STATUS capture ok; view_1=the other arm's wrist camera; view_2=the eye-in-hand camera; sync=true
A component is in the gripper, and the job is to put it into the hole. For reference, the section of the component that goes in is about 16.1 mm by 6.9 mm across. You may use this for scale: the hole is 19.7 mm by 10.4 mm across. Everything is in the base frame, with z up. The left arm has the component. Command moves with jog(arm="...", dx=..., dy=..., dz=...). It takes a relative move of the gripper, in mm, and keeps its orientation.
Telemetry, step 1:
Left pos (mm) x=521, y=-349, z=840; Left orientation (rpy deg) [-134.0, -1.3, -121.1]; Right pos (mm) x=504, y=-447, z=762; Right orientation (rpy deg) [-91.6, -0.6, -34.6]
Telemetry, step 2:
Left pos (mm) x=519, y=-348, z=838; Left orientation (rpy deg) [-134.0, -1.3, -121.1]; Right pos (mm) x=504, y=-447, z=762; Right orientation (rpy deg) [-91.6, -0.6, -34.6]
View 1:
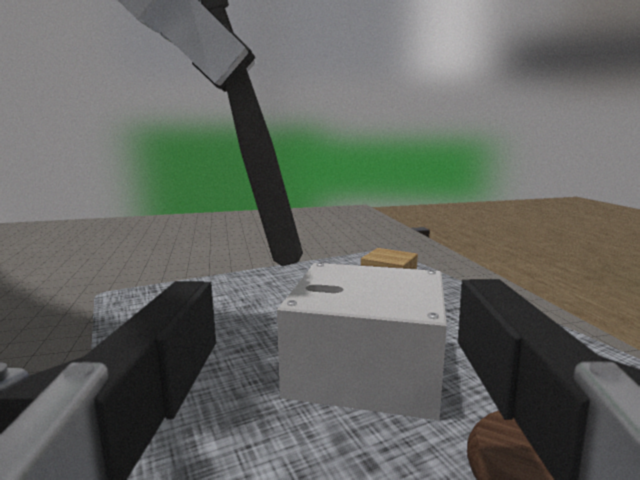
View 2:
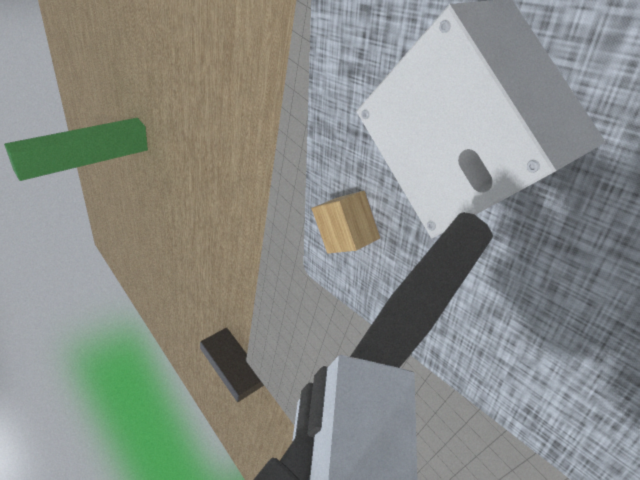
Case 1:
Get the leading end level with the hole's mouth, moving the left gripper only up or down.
jog(arm="left", dx=0, dy=0, dz=-11)
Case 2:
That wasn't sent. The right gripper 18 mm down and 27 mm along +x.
jog(arm="right", dx=27, dy=0, dz=-18)
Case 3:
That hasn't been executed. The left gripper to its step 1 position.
jog(arm="left", dx=2, dy=-1, dz=2)
